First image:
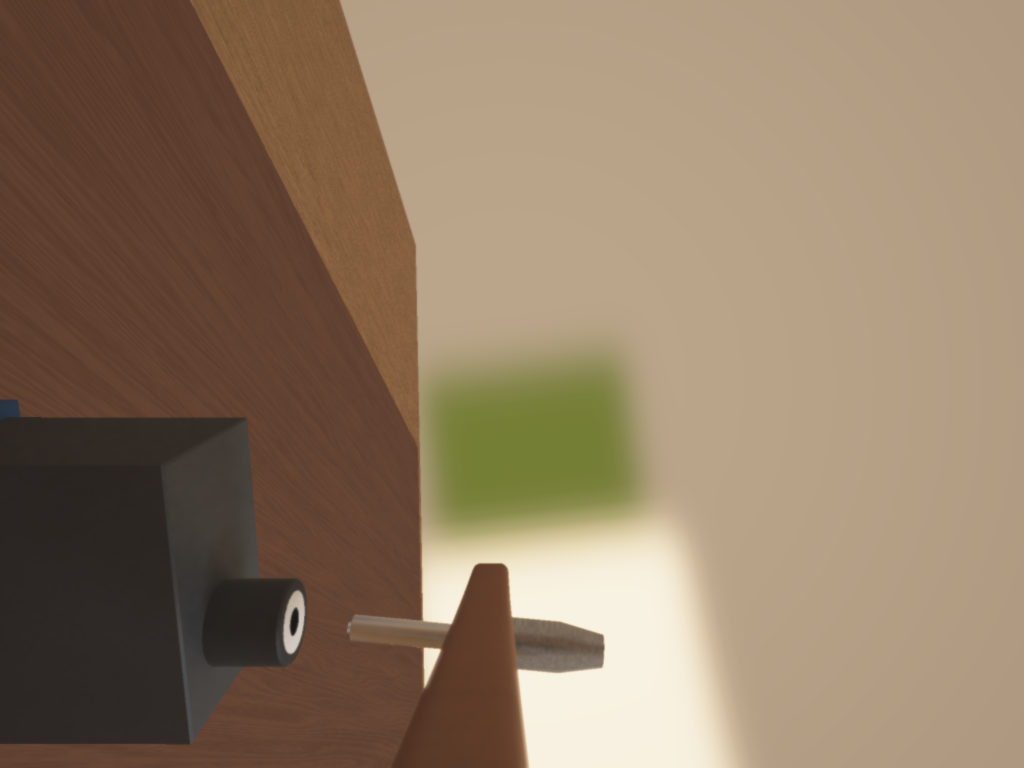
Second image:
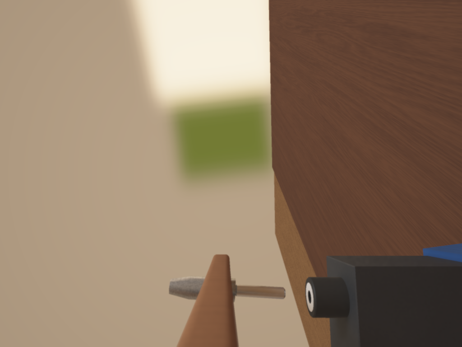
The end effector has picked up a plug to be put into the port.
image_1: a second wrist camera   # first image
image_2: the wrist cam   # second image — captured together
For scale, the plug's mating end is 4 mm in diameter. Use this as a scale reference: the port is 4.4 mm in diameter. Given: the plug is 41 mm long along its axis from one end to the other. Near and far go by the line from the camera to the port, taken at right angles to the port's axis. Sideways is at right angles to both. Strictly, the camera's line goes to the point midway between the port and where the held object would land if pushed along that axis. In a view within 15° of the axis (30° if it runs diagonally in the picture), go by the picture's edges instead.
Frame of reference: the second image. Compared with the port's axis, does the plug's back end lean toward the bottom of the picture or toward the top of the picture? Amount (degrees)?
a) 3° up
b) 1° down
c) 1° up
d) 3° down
a
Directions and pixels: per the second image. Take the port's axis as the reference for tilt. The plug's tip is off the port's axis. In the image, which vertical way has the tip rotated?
Down
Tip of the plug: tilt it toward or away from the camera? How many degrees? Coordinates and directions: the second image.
Toward, 4°
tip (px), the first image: [349, 627]
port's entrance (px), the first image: [294, 621]
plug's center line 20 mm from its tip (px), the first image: [472, 638]
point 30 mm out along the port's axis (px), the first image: [480, 621]
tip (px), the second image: [284, 293]
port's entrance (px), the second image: [309, 296]
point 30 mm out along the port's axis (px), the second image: [225, 296]
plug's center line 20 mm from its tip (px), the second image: [229, 289]
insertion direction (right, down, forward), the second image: [1.00, 0.00, 0.00]
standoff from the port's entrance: 8.8 mm
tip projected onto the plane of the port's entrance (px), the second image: [309, 293]
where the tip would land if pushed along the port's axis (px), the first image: [295, 627]
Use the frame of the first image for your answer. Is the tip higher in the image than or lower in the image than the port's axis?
lower
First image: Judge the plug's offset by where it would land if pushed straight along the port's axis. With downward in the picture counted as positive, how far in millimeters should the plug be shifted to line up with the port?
-0.8 mm
